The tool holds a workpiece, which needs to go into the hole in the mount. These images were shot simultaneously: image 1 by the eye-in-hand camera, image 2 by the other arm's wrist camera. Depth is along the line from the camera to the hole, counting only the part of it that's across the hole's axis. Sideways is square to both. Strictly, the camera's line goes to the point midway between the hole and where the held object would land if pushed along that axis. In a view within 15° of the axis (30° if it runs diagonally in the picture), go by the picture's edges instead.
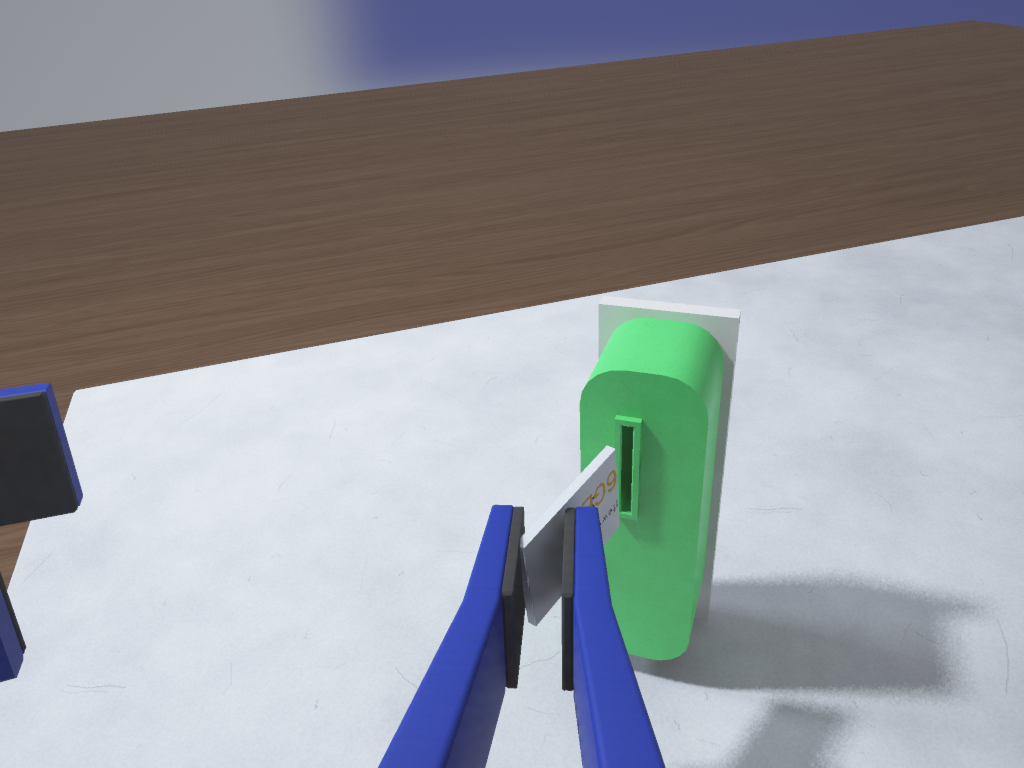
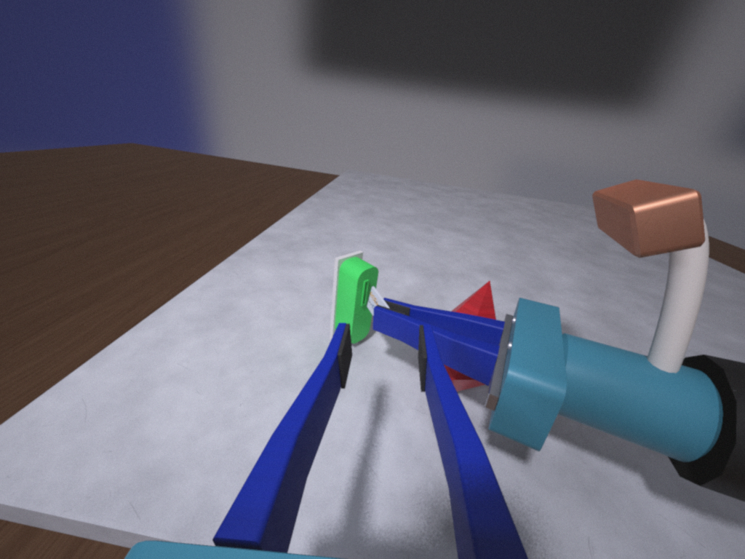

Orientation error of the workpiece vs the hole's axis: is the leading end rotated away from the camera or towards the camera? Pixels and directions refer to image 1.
towards
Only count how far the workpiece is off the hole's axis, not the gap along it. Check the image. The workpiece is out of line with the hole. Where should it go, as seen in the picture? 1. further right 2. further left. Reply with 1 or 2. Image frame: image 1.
1
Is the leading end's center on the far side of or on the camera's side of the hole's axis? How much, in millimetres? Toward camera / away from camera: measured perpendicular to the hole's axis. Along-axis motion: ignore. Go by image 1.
camera's side, 0.6 mm
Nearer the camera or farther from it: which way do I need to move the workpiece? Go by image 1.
Farther from it.
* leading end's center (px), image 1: (613, 487)
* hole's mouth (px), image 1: (626, 471)
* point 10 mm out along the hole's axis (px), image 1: (615, 499)
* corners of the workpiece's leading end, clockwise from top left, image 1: (607, 444), (615, 448), (619, 526), (611, 522)
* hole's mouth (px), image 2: (365, 293)
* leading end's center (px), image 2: (370, 296)
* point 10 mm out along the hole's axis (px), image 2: (373, 298)
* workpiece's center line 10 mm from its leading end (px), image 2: (375, 303)
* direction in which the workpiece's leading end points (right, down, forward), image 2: [-0.44, -0.59, 0.68]
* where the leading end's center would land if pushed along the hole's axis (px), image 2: (364, 293)
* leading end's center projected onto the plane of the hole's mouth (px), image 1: (621, 467)
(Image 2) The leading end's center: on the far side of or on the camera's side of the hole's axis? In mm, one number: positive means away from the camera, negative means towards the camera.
-1.4
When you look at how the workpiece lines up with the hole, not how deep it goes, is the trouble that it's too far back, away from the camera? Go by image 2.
No
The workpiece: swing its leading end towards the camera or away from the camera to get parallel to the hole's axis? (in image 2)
towards
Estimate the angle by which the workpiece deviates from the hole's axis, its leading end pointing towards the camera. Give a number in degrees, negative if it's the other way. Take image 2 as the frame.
-10
